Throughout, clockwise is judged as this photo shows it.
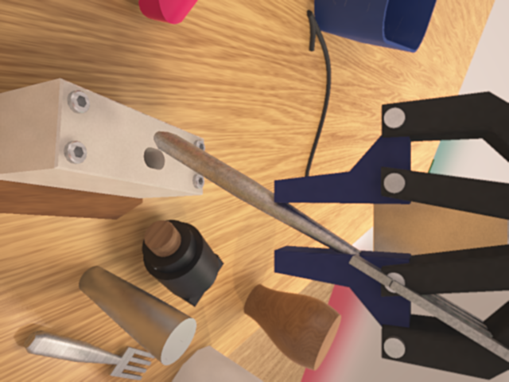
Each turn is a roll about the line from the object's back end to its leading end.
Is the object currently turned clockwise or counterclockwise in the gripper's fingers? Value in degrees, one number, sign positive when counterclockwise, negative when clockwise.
-5

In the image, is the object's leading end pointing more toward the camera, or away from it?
Away
